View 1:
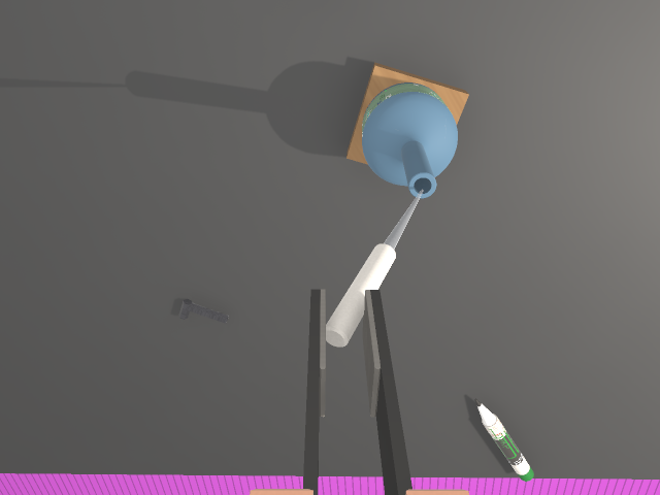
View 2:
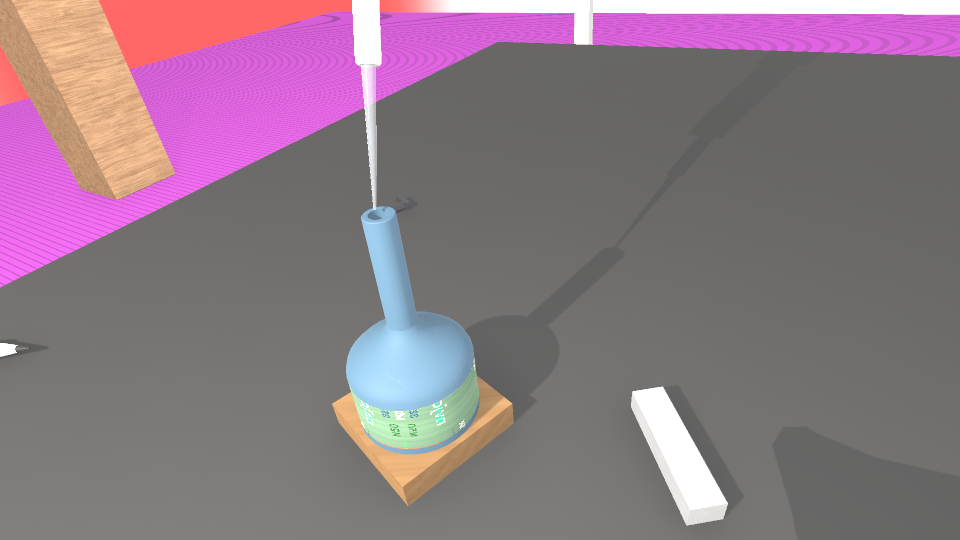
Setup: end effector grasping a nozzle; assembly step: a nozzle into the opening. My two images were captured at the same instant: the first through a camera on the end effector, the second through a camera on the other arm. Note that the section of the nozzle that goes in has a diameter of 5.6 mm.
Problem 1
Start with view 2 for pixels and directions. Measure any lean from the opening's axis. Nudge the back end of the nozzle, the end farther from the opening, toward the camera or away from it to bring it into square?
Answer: Toward the camera
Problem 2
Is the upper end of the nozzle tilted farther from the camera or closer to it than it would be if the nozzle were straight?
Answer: farther
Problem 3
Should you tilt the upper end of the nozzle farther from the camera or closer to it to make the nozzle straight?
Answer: closer
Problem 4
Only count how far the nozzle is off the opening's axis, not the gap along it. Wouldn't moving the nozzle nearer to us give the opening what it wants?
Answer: Yes
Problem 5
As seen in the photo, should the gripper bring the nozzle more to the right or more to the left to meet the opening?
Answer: It should bring it more to the right.
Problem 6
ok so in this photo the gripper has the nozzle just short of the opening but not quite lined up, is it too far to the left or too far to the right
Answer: too far to the left
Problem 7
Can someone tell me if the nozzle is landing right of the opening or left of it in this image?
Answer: It's landing left of it.
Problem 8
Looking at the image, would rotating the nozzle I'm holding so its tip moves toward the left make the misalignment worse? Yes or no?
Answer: Yes
